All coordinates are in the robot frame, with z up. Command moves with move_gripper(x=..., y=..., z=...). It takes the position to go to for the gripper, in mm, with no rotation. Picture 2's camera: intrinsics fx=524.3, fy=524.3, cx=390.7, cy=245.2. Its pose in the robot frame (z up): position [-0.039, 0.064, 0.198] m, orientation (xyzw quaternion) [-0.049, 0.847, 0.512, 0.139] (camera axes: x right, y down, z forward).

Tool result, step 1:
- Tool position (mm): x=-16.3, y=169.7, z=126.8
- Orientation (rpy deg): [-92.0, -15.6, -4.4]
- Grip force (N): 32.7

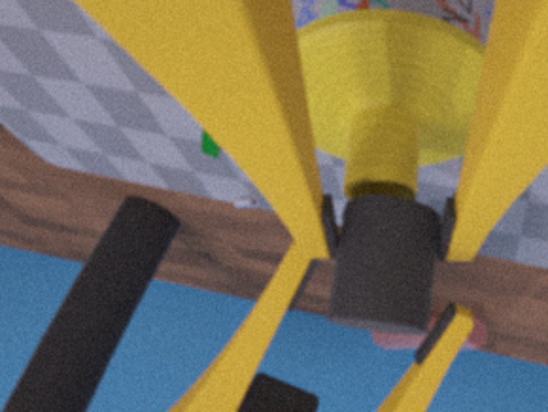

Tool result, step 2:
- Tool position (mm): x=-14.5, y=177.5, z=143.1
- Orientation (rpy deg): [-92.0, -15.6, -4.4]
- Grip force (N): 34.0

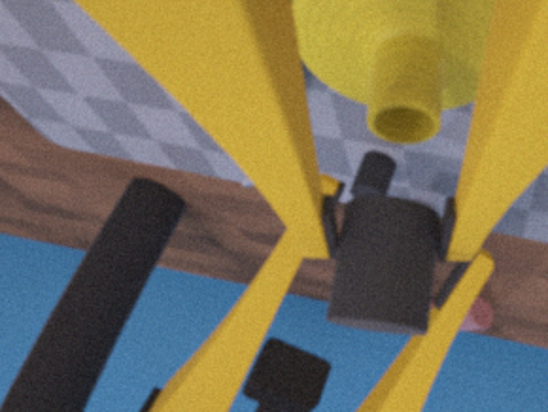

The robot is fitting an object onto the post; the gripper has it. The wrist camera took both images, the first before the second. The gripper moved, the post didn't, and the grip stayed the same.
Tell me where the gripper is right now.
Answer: x=-14.5, y=177.5, z=143.1

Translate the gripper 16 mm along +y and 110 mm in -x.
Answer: move_gripper(x=-124.5, y=193.5, z=143.1)

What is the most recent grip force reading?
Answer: 34.0 N
